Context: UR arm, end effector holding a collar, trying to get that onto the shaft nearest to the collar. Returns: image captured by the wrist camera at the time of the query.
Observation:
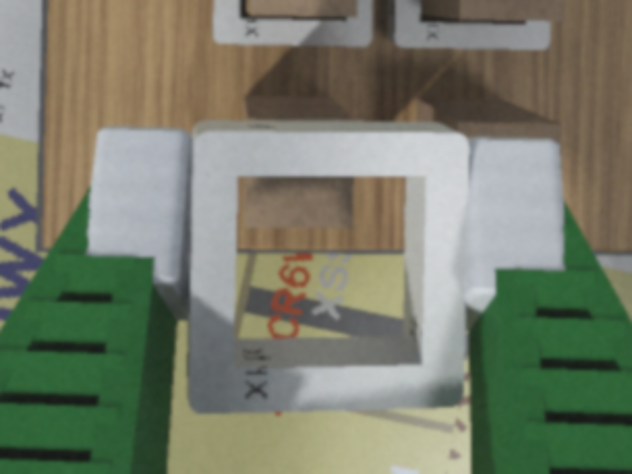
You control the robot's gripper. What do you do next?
Tilt the collar's tail end 3° left, pivoting on its leading end. Shift the collar 1 mm right. Then push it straight on.
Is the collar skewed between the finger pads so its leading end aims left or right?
left
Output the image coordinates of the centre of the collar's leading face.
(318, 249)
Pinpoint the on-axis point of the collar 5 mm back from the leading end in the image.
(325, 261)
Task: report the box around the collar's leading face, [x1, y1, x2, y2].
[186, 119, 446, 380]
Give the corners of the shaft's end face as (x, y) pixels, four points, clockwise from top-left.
(247, 119), (355, 120), (352, 228), (245, 227)
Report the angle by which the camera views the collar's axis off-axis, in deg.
16
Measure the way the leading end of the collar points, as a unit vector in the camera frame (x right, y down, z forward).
[-0.12, 0.01, 0.99]
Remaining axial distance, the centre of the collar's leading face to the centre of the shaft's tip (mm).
Unclear from nearly end-on: roughly 32 to 49 mm. A side view would settle it.
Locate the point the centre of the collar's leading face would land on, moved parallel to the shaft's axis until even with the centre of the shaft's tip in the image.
(292, 175)
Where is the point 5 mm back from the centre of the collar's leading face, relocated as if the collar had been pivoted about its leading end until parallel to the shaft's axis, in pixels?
(322, 261)
